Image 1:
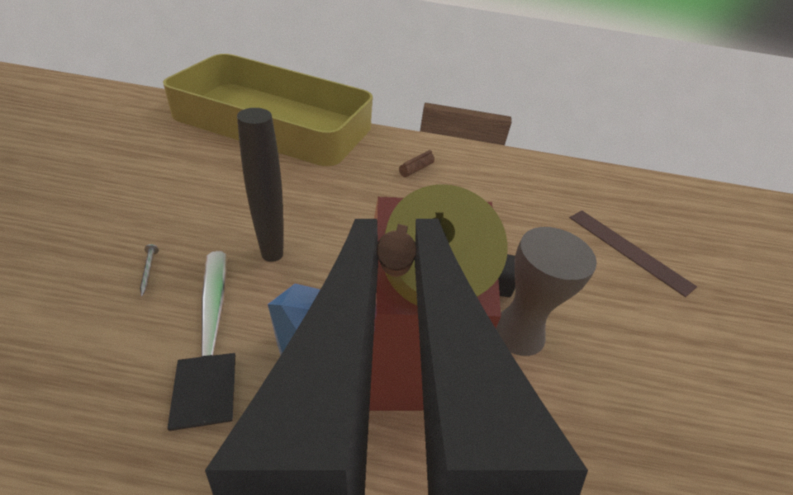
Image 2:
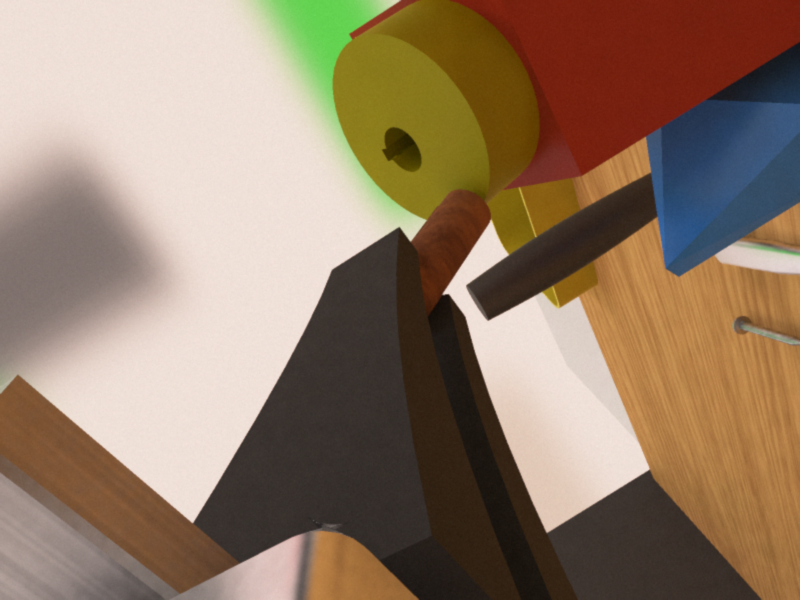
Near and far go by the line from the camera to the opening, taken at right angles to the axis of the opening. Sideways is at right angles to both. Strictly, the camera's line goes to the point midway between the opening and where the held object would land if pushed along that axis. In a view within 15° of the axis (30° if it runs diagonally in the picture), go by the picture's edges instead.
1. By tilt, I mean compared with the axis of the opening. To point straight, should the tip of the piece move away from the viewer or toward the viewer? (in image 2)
toward
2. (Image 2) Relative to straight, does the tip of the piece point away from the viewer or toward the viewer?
away
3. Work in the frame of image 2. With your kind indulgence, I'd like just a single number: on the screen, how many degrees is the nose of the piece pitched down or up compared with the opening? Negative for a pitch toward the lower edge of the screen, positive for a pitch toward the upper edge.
+9°
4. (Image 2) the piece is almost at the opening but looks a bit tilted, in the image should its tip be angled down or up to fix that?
its tip should be angled down.
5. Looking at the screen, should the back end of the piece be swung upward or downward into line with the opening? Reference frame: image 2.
upward
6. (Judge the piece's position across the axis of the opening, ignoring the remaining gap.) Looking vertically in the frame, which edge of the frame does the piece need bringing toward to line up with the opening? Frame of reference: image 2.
The top edge
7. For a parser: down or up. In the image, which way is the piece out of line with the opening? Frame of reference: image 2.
down
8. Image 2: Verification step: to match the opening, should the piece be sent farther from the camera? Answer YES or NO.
YES
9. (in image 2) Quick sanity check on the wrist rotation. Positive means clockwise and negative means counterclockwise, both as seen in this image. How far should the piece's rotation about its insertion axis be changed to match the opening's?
-14°
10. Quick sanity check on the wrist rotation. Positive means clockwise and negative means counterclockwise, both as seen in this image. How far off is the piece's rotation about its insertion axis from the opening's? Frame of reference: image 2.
14°
